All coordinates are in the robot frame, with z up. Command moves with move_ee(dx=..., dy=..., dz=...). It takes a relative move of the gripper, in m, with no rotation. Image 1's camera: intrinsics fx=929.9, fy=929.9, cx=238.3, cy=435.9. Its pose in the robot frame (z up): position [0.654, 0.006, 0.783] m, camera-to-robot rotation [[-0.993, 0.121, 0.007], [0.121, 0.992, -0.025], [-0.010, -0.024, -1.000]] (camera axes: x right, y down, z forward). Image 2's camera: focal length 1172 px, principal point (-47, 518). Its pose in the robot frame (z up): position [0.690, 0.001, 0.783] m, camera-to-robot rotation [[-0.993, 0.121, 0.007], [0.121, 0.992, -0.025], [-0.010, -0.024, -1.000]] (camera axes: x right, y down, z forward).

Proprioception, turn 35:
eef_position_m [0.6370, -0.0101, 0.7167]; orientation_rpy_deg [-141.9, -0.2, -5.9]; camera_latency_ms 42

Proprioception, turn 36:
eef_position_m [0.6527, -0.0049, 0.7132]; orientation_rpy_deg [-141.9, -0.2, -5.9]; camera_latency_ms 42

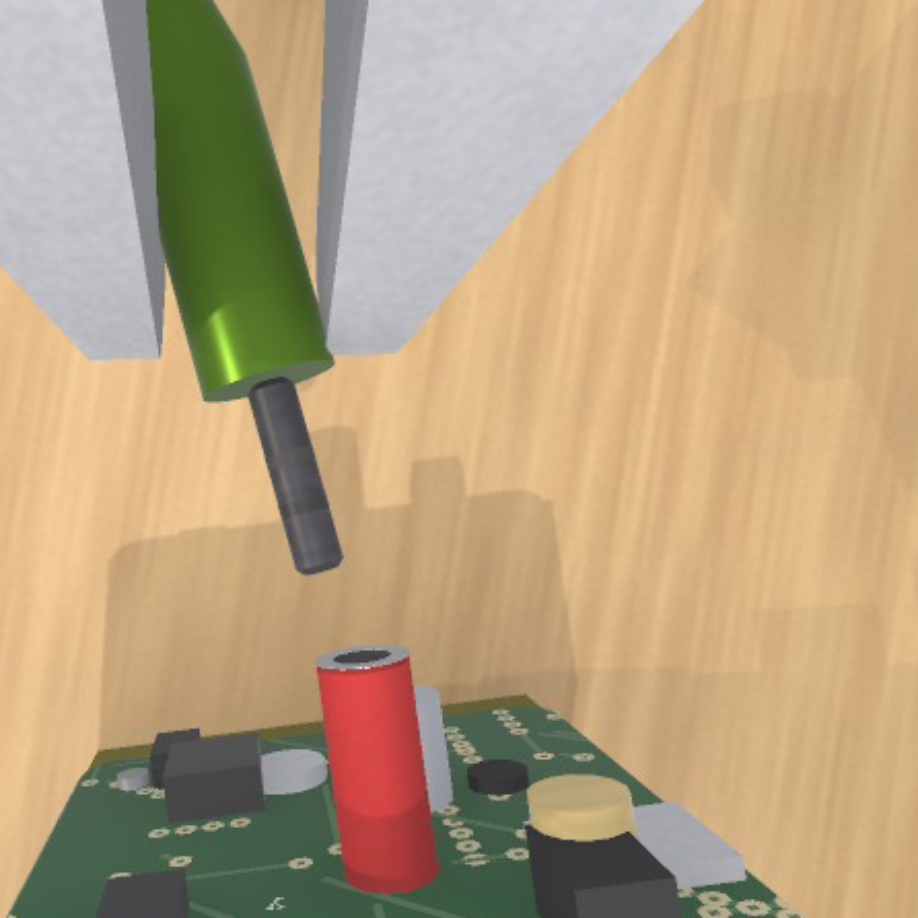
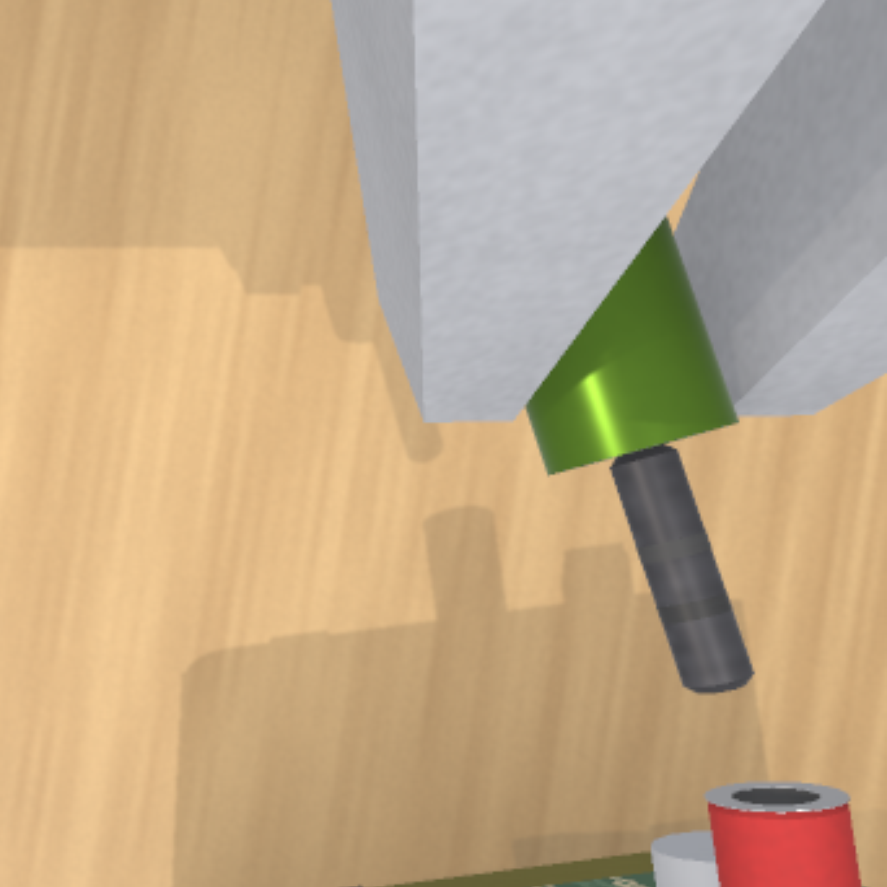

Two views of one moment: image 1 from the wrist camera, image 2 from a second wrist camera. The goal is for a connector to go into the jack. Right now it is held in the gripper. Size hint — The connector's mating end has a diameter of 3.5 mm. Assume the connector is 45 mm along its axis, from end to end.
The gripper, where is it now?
[0.6527, -0.0049, 0.7132]
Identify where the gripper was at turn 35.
[0.6370, -0.0101, 0.7167]
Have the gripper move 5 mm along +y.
move_ee(dx=0.0000, dy=0.0050, dz=0.0000)
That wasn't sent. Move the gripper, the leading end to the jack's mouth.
move_ee(dx=-0.0020, dy=0.0063, dz=0.0002)
